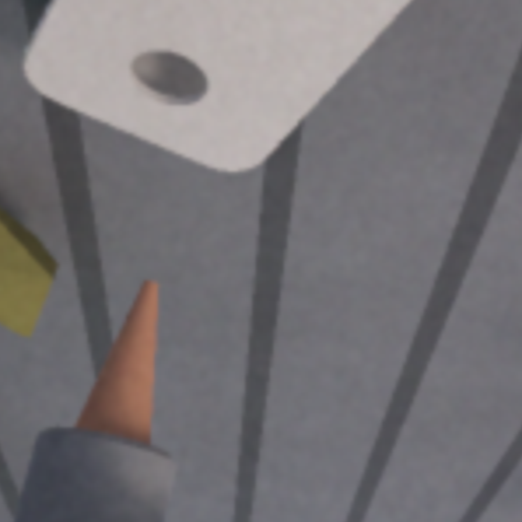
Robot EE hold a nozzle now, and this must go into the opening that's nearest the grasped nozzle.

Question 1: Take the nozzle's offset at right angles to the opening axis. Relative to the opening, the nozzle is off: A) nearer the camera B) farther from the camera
B
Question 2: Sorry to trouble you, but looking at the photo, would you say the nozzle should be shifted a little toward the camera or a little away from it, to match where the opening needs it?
toward
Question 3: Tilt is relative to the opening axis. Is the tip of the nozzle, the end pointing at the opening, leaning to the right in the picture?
Yes
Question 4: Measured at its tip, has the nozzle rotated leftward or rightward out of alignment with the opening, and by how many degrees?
Rightward, 4°
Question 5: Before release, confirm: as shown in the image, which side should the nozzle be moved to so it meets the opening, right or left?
Left
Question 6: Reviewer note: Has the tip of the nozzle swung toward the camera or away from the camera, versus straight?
The tip has swung 14° toward the camera.
